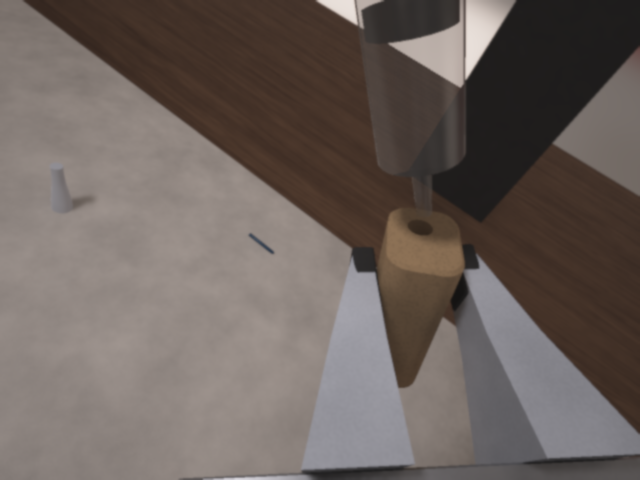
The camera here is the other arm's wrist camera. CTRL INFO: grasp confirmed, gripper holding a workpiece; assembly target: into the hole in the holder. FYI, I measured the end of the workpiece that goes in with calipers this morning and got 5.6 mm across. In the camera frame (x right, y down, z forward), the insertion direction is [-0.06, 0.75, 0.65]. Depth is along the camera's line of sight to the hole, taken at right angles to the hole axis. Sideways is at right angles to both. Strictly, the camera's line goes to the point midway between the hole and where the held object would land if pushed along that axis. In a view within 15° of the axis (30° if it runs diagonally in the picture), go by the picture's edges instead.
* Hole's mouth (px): (420, 227)
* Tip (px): (424, 213)
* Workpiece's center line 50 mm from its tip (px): (411, 34)
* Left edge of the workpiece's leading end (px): (416, 213)
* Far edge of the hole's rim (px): (422, 220)
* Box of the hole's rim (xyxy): [407, 219, 432, 235]
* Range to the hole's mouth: 12.5 cm
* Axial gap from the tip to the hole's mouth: 6.3 mm
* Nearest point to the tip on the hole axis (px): (424, 211)
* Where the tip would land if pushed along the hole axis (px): (419, 228)
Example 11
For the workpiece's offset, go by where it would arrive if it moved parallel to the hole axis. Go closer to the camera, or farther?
Farther.
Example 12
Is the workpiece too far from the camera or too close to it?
Too close to the camera, by 0.9 mm.
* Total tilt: 17°
